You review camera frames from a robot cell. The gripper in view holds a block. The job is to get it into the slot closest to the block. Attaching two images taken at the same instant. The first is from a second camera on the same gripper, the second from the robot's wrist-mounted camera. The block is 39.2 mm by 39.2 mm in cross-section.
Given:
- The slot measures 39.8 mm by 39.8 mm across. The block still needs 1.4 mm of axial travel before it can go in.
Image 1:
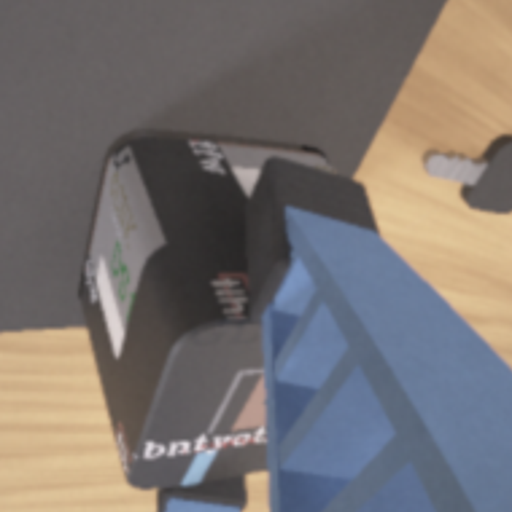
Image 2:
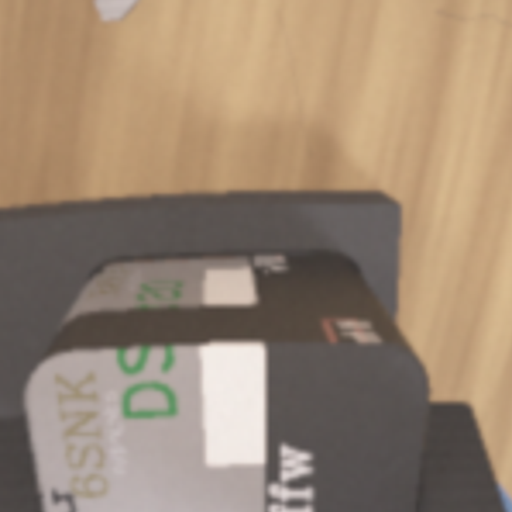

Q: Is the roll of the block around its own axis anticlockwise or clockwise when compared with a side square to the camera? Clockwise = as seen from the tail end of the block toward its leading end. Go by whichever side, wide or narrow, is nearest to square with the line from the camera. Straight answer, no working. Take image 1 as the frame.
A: clockwise
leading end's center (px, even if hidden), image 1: [201, 235]
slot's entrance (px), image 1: [199, 230]
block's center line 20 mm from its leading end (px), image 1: [238, 318]
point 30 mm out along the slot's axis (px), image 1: [258, 361]
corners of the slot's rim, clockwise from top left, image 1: [111, 126], [337, 149], [260, 304], [74, 311]
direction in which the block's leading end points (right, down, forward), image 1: [-0.33, -0.79, 0.51]
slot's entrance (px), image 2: [227, 383]
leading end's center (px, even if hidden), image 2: [228, 388]
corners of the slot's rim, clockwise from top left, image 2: [81, 259], [365, 249], [354, 496], [108, 504]
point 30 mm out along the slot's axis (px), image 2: [231, 483]
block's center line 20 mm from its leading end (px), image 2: [230, 450]
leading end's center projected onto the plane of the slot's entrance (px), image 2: [227, 385]
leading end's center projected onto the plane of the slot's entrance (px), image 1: [198, 230]
